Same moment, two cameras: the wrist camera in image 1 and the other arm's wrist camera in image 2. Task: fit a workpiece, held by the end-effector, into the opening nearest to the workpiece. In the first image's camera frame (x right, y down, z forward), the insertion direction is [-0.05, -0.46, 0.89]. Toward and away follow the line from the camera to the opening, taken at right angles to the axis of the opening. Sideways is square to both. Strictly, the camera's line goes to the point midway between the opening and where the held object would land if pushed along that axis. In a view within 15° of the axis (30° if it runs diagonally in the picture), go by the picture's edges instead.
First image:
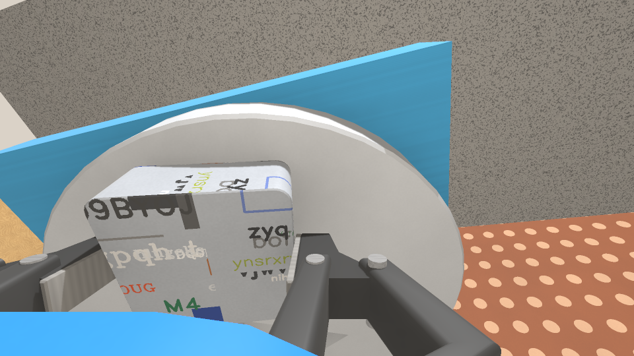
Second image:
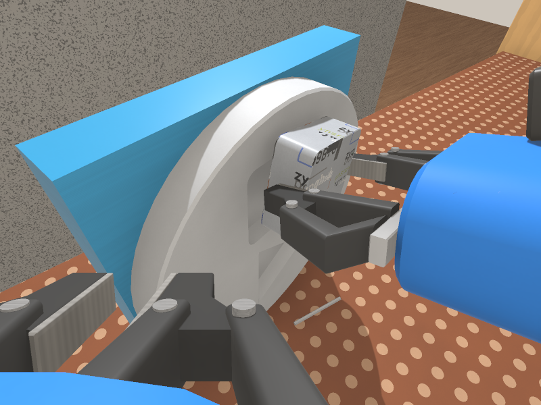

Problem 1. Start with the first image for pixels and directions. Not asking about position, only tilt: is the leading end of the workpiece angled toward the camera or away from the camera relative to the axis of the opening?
Away
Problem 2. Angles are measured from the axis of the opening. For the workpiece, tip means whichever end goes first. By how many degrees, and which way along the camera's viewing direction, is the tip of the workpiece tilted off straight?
3° away from the camera
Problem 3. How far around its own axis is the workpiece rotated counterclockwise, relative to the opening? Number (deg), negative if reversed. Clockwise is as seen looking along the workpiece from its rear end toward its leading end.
-13
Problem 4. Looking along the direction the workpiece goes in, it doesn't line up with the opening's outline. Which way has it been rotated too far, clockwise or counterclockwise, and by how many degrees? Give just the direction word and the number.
clockwise 13
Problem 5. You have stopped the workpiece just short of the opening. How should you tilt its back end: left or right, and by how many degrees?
Left, 2°
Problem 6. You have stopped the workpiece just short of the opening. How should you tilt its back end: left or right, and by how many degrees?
Left, 2°
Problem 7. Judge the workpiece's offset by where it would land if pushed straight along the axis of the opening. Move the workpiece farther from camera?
Yes
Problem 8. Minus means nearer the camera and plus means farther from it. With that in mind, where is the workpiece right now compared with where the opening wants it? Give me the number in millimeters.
-15.1 mm
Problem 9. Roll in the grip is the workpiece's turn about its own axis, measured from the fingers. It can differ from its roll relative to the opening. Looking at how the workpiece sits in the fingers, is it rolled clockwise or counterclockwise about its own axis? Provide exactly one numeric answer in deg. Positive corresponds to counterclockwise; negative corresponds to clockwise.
0
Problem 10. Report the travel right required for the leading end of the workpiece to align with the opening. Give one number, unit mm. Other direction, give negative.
5.6
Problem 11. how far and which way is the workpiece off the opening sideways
5.6 mm left
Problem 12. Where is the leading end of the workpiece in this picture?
(223, 227)
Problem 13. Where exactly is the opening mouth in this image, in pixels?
(229, 250)
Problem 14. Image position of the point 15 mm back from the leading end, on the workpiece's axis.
(213, 255)
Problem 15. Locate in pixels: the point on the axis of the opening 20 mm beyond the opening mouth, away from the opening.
(215, 289)
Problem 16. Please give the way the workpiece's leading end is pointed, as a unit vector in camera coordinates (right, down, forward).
[-0.11, -0.44, 0.89]
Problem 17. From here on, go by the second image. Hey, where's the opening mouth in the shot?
(281, 189)
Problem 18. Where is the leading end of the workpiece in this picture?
(295, 169)
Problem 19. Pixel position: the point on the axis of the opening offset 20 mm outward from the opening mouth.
(308, 206)
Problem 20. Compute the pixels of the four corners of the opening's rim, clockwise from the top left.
(246, 175), (315, 128), (304, 199), (248, 248)
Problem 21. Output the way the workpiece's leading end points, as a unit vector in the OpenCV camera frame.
[-0.80, -0.44, 0.41]
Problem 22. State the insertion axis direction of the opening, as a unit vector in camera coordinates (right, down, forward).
[-0.76, -0.48, 0.44]
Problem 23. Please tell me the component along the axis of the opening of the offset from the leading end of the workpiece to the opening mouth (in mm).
4.9 mm
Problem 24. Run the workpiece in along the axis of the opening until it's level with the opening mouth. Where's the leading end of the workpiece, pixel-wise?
(288, 165)
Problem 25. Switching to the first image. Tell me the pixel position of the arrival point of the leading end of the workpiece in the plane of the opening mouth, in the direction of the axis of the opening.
(226, 219)
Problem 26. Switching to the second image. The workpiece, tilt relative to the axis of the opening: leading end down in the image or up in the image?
Down
